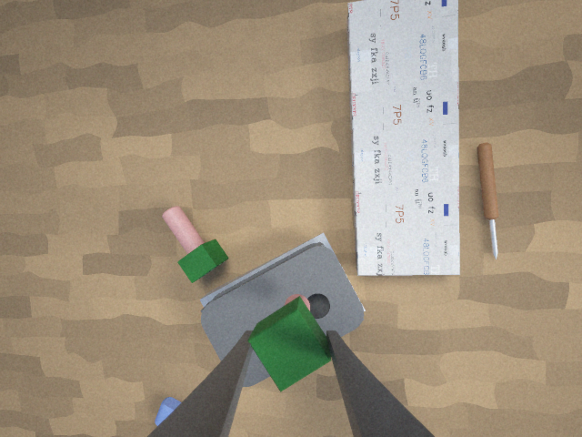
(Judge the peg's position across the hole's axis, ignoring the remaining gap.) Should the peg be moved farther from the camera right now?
Yes

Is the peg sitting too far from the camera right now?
No

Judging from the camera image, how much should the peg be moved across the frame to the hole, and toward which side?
13.1 mm toward the right

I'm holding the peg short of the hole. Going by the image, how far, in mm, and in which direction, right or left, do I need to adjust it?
13.1 mm, right

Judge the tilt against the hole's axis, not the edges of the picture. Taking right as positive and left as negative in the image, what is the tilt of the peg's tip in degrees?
6°

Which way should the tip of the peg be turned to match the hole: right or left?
Left

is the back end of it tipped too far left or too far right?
left
